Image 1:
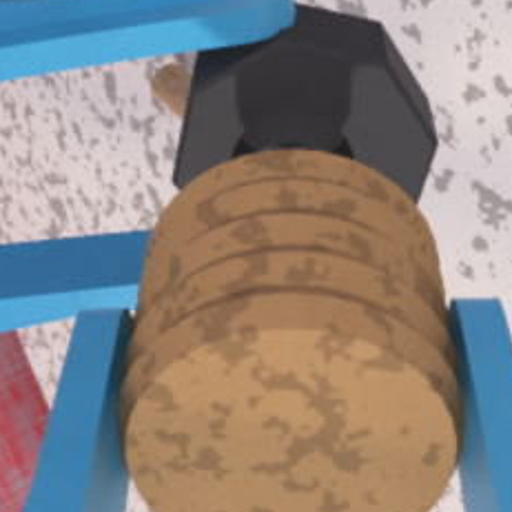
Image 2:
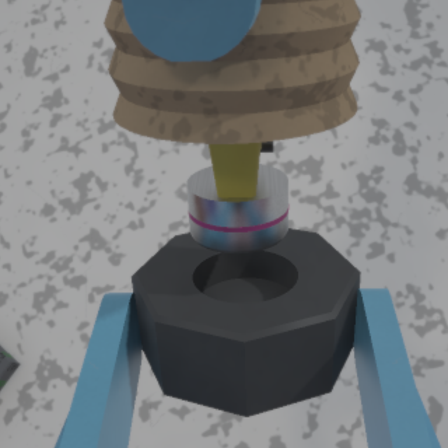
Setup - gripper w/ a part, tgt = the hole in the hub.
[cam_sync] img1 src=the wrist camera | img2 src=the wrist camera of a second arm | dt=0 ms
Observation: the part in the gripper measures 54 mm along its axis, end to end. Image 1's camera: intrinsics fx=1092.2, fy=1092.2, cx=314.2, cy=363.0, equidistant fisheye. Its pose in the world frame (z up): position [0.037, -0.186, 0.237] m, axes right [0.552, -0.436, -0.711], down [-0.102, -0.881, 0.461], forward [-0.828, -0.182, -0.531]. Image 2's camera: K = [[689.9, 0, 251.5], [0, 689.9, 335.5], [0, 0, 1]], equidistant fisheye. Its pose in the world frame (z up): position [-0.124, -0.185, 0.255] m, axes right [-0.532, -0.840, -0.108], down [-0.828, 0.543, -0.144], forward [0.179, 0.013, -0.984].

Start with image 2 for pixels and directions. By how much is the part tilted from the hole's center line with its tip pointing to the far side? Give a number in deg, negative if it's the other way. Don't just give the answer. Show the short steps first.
Tip at [239, 231]
20 mm back along its center line: [235, 115]
If it were straight, that would be at [235, 115]
The difference has a component of 0.2 px to the near side
At about 1.92 px/mm, that's 0.2 / 1.92 = 0.1 mm
Its tail end leans asin(0.1 / 20) = 0° that way
Answer: 0
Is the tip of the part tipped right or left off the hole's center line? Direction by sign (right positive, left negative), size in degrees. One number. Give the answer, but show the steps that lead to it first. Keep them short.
Tip at [239, 231]
20 mm back along its center line: [235, 115]
If it were straight, that would be at [235, 115]
The difference has a component of 0.0 px right
At about 6.58 px/mm, that's 0.0 / 6.58 = 0.0 mm
Its tail end leans asin(0.0 / 20) = 0° that way
Answer: 0
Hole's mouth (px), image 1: [292, 165]
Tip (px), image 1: [292, 189]
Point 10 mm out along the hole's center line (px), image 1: [292, 200]
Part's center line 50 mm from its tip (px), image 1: [290, 435]
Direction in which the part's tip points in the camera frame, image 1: [-0.01, -0.64, 0.77]
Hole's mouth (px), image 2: [245, 274]
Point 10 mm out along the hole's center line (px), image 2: [243, 222]
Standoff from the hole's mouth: 8.3 mm
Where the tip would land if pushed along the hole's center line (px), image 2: [240, 274]
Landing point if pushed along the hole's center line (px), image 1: [292, 160]
